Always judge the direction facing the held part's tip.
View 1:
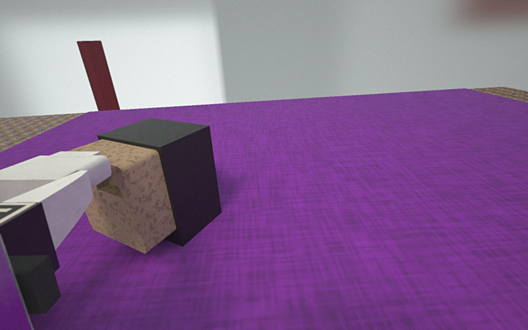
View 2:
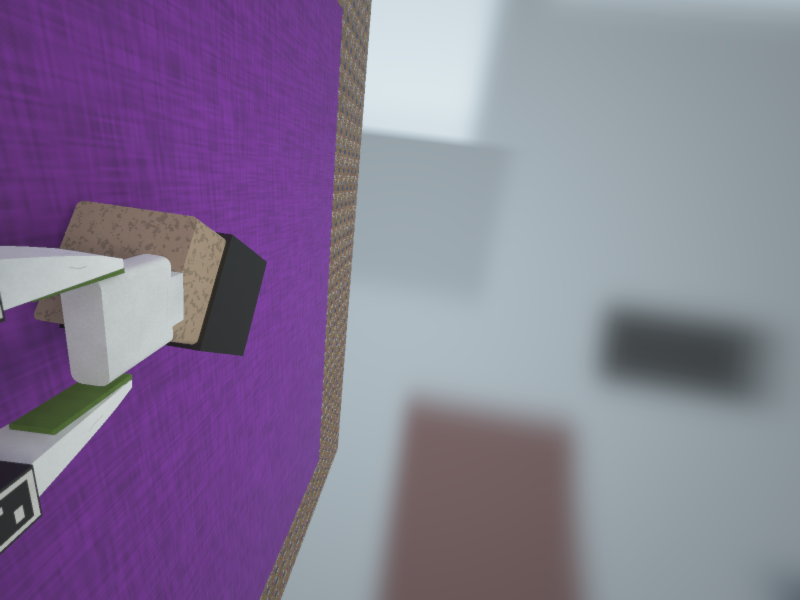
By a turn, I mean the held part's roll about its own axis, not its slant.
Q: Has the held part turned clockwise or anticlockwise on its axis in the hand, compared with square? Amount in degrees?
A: 0.0°

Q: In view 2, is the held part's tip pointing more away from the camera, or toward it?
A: Away
